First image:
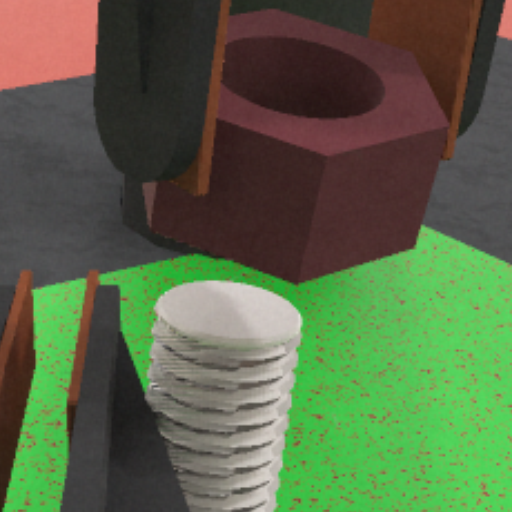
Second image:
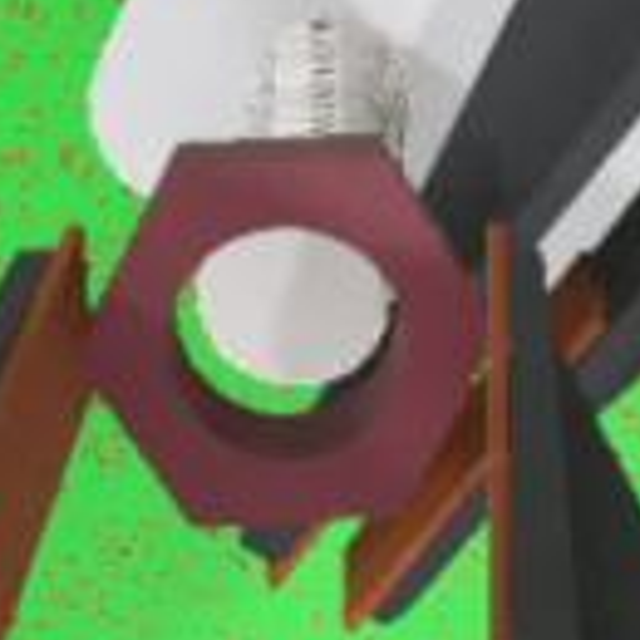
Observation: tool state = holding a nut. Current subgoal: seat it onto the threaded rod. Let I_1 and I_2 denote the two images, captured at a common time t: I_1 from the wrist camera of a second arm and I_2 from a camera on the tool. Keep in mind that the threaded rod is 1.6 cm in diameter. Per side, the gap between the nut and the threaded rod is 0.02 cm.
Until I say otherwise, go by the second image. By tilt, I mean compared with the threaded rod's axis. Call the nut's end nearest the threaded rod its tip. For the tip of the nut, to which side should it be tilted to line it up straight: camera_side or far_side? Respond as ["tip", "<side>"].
["tip", "camera_side"]
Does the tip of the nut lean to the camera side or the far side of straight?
It leans to the far side, by 11°.
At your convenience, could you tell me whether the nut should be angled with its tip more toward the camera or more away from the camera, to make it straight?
Toward
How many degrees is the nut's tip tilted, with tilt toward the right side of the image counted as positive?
-2°
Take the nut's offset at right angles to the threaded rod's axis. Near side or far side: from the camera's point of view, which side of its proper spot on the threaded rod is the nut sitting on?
Near side
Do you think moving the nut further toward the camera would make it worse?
Yes
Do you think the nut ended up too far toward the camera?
Yes
